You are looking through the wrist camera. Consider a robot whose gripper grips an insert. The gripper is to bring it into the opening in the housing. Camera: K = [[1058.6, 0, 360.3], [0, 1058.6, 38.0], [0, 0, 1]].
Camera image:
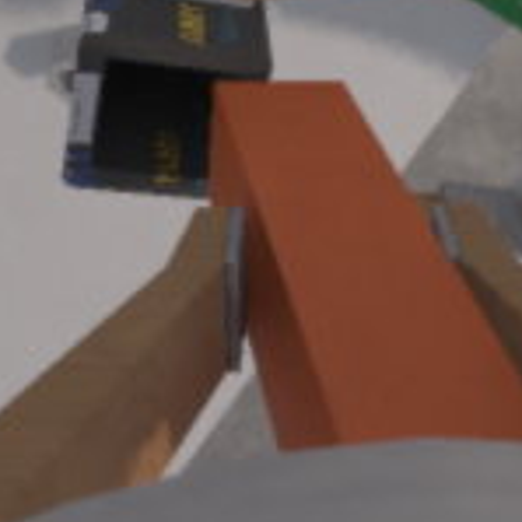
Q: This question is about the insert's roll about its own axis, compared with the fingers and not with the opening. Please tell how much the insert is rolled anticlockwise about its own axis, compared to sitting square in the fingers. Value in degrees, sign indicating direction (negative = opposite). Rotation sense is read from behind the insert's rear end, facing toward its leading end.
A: -5.5
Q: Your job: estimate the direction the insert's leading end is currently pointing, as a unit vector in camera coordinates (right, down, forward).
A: [-0.27, -0.40, 0.88]
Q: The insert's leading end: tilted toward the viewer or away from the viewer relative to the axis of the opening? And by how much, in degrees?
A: away, 6.3°
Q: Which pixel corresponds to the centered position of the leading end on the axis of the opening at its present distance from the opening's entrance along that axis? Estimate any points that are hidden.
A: (165, 131)
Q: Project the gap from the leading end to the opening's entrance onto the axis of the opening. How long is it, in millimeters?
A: 2.8 mm
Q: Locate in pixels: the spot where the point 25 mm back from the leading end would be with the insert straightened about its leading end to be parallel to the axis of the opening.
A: (286, 237)
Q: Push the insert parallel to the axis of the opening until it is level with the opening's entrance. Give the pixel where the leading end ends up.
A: (272, 125)
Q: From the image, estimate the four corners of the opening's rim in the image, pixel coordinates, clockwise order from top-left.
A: (105, 56), (244, 73), (221, 181), (90, 168)
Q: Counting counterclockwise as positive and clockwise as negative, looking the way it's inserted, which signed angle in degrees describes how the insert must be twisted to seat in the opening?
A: -5.8°
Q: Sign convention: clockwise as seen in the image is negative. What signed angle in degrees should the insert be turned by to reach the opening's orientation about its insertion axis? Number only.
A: -5.8
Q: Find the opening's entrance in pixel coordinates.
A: (166, 121)
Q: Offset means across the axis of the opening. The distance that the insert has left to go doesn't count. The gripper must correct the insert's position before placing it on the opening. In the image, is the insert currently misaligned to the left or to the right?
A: To the right
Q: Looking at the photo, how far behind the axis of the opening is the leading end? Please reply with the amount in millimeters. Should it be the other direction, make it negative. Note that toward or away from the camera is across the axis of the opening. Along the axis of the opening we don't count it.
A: 2.1
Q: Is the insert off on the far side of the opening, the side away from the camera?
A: Yes
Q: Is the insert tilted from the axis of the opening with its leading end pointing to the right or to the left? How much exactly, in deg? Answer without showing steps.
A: left, 7.4°
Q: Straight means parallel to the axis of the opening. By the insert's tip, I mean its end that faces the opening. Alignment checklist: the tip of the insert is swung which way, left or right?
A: left
